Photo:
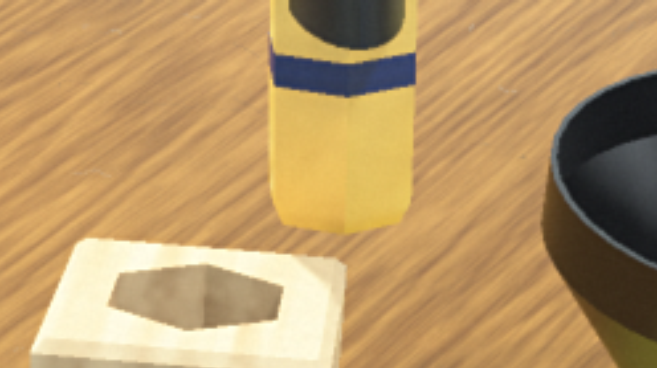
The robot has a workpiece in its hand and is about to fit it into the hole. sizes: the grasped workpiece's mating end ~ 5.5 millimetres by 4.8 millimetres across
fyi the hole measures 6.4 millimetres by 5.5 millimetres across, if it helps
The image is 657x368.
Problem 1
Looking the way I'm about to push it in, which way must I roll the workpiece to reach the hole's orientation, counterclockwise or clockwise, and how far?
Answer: Clockwise, 8°.
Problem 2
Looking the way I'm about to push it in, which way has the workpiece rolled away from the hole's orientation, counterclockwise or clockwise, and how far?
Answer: Counterclockwise, 8°.
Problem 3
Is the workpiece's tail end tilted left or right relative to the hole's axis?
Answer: left
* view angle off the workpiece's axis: 71°
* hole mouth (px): [196, 296]
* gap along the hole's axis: 1 mm
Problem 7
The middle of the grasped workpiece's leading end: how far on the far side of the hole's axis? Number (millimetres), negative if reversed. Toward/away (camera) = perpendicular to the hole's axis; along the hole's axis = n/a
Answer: 7
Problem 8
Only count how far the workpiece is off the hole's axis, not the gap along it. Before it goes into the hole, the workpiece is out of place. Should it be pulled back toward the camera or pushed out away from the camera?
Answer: Pulled back
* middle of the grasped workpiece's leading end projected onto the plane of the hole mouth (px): [337, 229]
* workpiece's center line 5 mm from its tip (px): [341, 71]
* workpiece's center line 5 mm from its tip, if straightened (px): [349, 71]
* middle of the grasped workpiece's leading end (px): [338, 212]
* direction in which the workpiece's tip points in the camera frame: [0.00, 0.86, 0.51]
